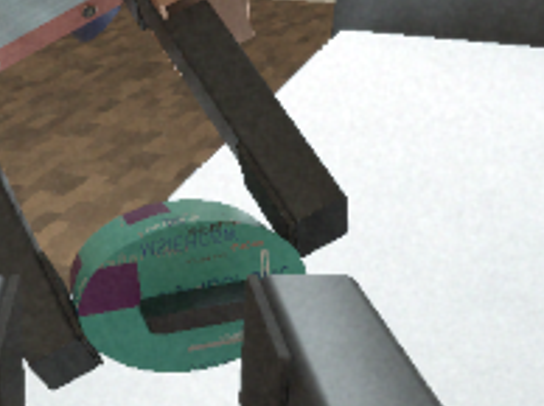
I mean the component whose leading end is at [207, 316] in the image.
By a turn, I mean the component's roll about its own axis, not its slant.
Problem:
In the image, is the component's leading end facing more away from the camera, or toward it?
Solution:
toward
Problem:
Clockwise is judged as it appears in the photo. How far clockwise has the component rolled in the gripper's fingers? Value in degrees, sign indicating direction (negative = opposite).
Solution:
19
